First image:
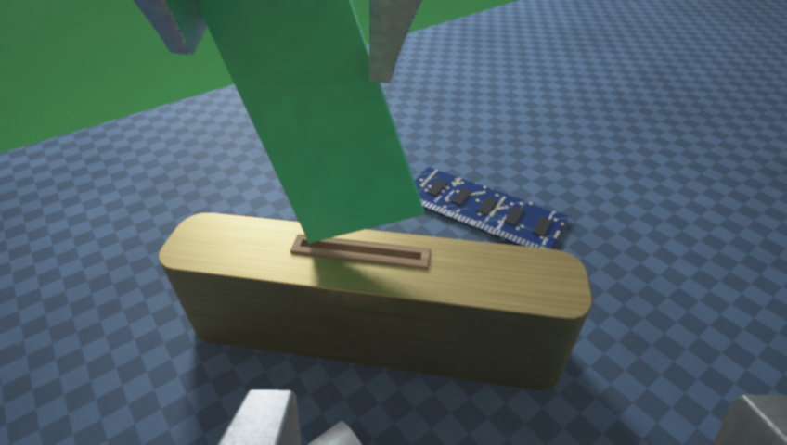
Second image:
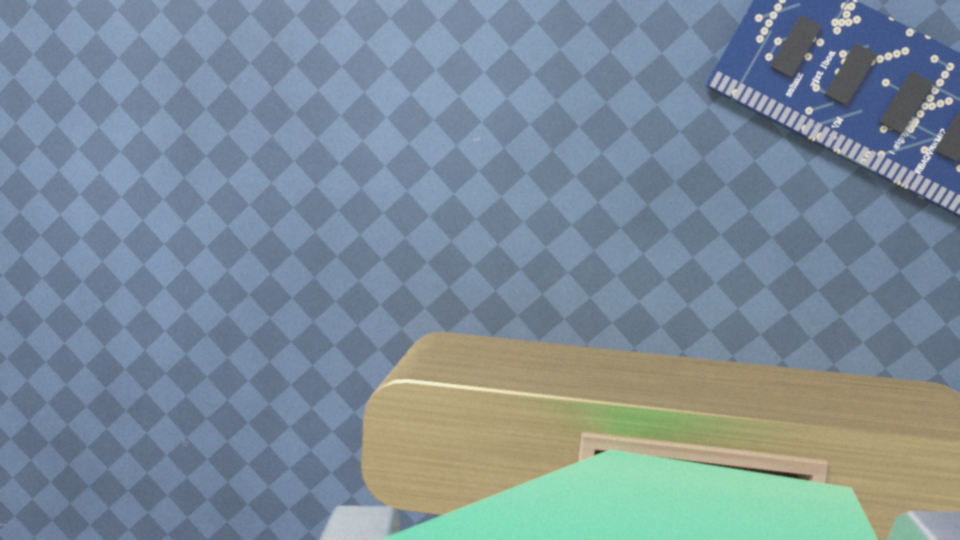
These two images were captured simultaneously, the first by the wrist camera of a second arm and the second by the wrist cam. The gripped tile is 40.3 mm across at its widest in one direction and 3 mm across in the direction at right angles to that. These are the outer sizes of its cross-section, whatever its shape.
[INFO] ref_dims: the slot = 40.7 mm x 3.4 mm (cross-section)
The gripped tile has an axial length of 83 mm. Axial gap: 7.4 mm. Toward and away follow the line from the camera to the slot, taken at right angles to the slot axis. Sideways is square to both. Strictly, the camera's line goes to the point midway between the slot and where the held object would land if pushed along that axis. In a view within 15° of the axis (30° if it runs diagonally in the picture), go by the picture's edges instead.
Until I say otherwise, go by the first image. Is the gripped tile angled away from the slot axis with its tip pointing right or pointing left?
right

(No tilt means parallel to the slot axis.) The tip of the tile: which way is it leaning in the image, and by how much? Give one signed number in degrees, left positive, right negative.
-16.7°

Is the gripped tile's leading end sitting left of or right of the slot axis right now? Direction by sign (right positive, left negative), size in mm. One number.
2.2

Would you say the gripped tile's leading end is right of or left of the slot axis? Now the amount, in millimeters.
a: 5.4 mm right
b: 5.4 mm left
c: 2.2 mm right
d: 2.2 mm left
c

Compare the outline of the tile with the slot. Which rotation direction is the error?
Counterclockwise

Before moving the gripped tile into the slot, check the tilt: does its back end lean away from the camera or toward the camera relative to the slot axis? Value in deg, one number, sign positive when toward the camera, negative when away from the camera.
-20.0

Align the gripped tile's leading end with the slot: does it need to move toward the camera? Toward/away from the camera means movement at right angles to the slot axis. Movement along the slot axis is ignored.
yes

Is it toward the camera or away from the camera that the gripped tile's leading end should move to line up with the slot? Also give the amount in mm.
toward, 2.2 mm
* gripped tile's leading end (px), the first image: (365, 227)
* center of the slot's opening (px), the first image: (360, 249)
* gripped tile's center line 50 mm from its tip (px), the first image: (303, 77)
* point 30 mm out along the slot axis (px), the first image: (354, 176)
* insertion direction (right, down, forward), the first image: [0.01, 0.75, 0.66]
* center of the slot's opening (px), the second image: (700, 470)
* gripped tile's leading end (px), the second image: (721, 475)
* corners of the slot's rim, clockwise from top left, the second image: (594, 449), (813, 475), (810, 491), (592, 465)
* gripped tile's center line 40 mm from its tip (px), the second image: (687, 519)
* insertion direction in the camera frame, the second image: [0.11, -0.13, 0.98]
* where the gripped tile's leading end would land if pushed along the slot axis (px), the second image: (710, 457)
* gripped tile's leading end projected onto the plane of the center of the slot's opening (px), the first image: (366, 244)

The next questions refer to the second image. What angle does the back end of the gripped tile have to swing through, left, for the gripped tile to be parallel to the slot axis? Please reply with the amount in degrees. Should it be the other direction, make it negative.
-9.5

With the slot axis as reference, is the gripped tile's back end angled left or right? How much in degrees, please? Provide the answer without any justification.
left, 9.5°
